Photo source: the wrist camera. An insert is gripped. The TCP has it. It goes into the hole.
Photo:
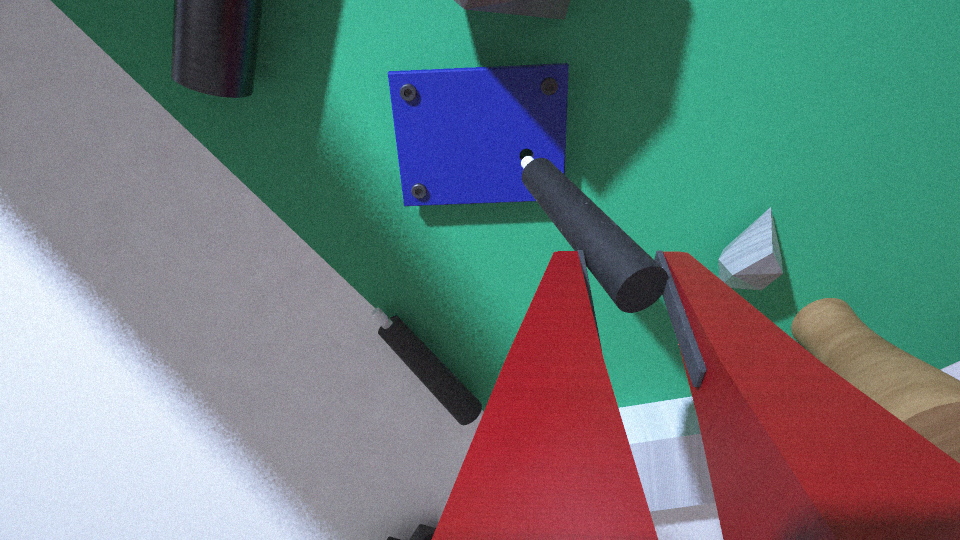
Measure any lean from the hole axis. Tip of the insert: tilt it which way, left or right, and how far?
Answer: 17° to the right
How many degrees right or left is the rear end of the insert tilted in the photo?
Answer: 17° right.
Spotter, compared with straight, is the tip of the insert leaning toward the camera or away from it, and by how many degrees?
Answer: Toward the camera, 13°
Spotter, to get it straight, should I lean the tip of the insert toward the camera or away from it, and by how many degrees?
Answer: Away from the camera, 13°
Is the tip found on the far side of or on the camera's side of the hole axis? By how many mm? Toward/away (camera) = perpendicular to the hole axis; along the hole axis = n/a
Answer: Camera's side, 1.3 mm
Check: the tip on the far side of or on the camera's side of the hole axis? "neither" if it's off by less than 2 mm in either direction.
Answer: neither
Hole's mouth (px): (526, 155)
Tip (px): (527, 162)
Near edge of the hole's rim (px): (524, 148)
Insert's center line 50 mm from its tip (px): (615, 260)
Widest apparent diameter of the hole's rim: 14 px
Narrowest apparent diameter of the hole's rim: 14 px
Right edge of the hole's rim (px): (533, 153)
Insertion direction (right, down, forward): [0.01, -0.50, 0.87]
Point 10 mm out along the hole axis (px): (528, 166)
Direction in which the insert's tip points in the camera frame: [-0.33, -0.58, 0.74]
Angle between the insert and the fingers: 21°
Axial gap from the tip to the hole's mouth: 9.8 mm
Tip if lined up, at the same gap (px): (528, 166)
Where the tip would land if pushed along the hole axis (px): (524, 151)
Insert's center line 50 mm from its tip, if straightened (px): (543, 240)
